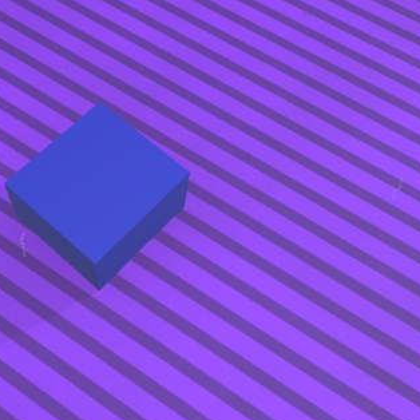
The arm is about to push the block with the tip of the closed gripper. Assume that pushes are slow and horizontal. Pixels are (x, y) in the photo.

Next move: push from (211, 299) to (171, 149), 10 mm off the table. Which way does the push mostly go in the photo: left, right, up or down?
up

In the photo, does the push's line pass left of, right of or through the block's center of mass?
Right of it

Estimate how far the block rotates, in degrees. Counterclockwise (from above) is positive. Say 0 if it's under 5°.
30
